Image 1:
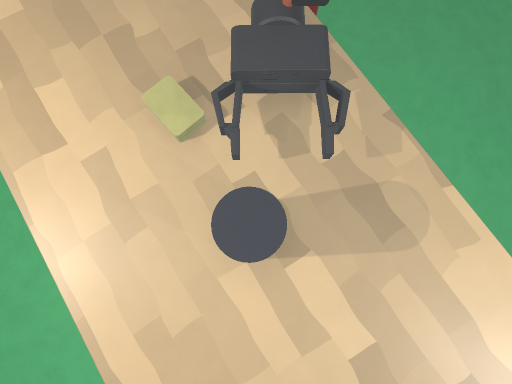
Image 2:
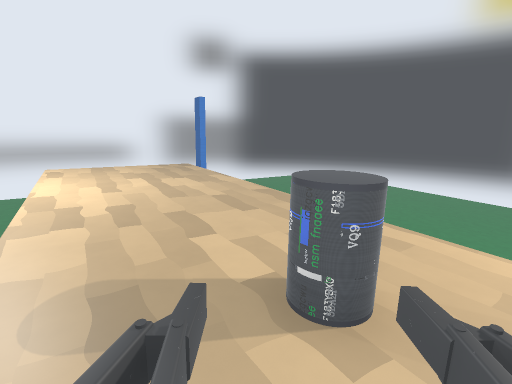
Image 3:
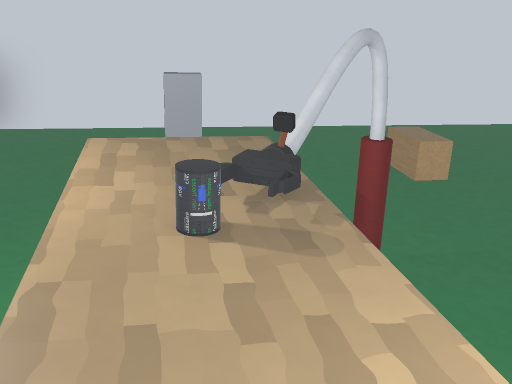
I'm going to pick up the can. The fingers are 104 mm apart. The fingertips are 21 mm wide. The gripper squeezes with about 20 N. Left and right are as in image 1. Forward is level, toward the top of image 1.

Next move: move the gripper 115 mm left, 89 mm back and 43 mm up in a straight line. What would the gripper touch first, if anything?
The can
